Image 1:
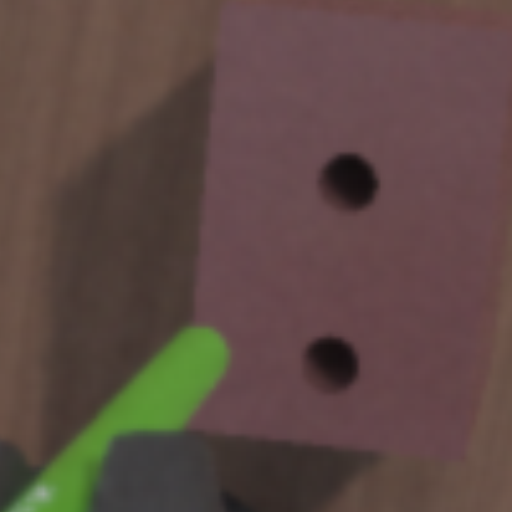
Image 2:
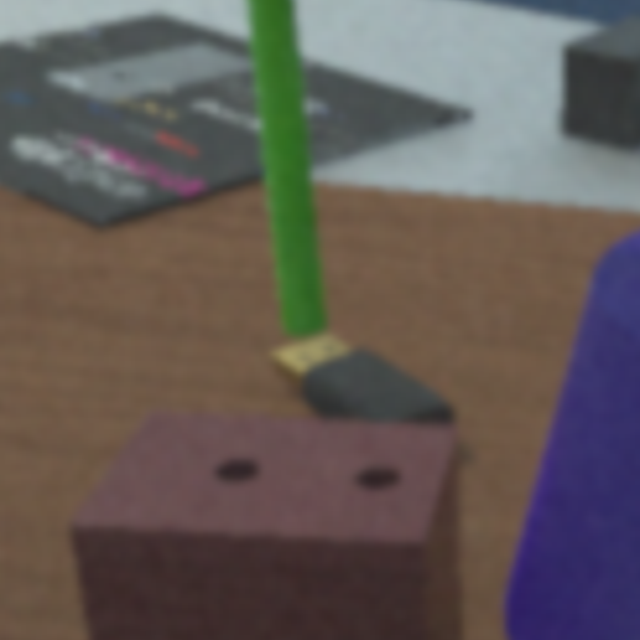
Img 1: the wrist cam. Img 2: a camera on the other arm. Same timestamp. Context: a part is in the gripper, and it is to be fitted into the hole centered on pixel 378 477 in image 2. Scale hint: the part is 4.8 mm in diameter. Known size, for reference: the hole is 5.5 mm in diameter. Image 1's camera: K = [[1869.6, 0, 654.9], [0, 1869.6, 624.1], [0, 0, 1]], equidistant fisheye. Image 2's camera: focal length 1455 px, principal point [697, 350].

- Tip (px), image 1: [198, 356]
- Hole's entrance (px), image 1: [329, 365]
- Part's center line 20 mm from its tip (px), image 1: [153, 408]
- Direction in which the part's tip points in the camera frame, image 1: [-0.08, -0.32, 0.94]
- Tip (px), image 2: [305, 328]
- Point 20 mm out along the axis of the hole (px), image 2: [370, 332]
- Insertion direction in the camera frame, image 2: [-0.06, 0.89, 0.45]
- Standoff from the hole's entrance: 24.0 mm
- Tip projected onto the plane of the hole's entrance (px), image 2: [319, 510]
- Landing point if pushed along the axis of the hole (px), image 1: [253, 299]
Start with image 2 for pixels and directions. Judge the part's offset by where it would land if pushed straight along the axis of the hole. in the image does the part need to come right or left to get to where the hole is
right
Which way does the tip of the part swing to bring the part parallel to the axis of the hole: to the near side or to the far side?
Far side
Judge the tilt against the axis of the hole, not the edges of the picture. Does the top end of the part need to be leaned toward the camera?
Yes
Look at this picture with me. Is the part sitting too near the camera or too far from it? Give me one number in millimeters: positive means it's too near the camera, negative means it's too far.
+6.1 mm
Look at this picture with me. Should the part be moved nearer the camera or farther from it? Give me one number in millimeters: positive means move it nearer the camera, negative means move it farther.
-6.1 mm
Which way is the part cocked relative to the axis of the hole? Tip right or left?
Right
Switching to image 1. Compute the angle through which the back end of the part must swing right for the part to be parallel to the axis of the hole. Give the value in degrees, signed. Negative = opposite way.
-3
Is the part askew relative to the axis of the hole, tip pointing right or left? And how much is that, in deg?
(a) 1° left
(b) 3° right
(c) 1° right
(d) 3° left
d
